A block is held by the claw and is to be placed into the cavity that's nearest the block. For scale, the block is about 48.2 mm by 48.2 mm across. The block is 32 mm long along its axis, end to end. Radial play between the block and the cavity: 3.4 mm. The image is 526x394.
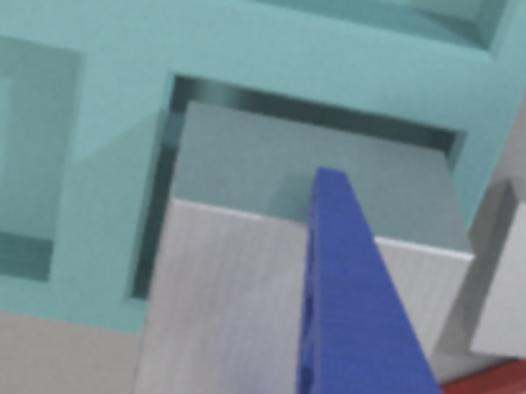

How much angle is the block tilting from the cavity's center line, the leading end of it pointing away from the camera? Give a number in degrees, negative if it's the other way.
0.0
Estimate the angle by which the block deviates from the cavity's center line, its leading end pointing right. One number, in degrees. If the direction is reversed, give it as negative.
-0.1
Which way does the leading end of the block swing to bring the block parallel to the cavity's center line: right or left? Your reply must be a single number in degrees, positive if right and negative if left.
0.1
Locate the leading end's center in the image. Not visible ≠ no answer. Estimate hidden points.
[288, 228]
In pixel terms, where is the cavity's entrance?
[285, 223]
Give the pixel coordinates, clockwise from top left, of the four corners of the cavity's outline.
[174, 78], [459, 136], [378, 346], [129, 302]
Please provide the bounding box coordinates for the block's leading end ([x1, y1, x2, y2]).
[150, 102, 439, 336]
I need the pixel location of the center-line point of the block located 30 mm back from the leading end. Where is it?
[289, 335]
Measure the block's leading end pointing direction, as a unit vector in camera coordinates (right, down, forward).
[0.00, -0.49, 0.87]
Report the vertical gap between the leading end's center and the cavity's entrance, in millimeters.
3.9 mm
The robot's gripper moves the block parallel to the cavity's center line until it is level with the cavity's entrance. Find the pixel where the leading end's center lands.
[287, 216]
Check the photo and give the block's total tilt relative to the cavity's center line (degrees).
0.1 degrees
